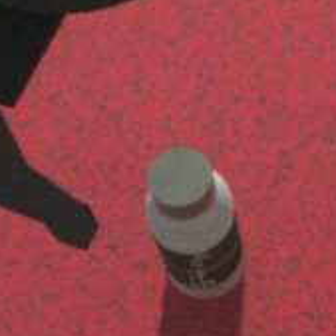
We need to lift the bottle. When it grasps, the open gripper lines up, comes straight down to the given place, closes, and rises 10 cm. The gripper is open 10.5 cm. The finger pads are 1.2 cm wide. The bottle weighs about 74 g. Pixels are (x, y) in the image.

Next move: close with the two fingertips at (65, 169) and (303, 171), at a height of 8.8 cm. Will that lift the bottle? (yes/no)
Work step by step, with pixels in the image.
Way in: clear.
The fingers overlap it by 1.1 cm from their tips.
Width at the pads: 2.7 cm
Once gripped, the pads press on it about 10° from head-on.
Weight: about 74 g
Center of mass: (195, 226), 0.9 cm horizontally from the middle of where it's gripped
The pads can hold that.
Answer: yes
